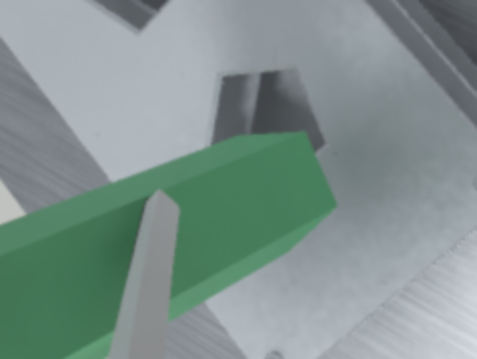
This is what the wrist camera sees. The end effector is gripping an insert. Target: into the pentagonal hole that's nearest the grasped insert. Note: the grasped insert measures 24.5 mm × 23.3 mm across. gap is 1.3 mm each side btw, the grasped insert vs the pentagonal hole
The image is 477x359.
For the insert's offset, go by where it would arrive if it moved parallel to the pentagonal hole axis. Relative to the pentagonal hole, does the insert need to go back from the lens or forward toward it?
Back from the lens, 9.5 mm.
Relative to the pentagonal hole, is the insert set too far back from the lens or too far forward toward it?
Too far forward toward the lens, 9.5 mm.
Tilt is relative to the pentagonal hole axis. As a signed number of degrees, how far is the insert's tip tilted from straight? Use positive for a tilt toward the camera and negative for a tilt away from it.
+7°
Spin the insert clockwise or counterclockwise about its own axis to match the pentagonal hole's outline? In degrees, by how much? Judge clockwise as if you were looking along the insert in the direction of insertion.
0°
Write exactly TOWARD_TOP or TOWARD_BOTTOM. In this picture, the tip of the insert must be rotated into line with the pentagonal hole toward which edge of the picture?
TOWARD_BOTTOM
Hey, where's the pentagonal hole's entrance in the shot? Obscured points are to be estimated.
[262, 127]
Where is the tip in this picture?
[281, 185]
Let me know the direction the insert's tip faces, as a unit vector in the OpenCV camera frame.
[0.50, -0.17, 0.85]
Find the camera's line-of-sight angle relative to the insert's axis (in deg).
33°
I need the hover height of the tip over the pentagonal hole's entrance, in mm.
19.4 mm
